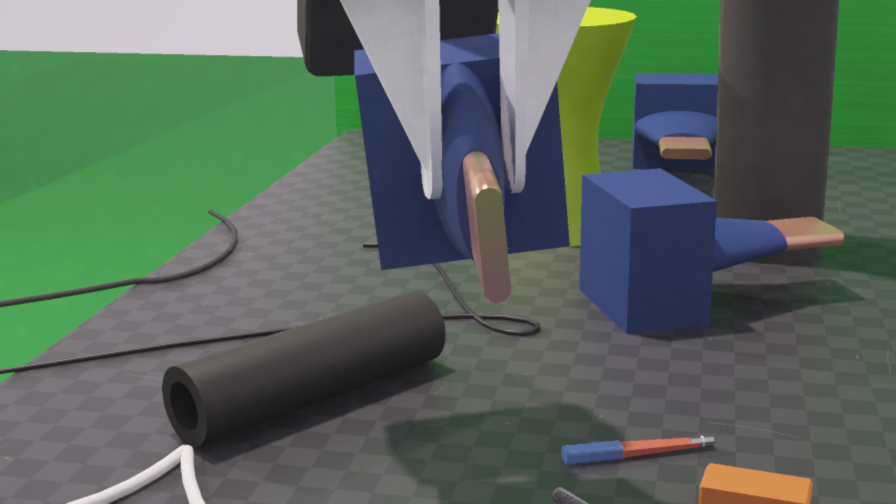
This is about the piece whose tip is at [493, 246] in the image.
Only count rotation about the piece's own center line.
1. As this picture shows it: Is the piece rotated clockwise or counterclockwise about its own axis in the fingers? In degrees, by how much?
Counterclockwise, 6°
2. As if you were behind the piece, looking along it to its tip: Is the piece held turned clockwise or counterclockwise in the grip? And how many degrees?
Clockwise, 6°
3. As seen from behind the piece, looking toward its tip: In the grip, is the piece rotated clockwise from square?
Yes
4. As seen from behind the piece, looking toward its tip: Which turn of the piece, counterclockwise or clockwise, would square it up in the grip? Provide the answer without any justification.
Counterclockwise
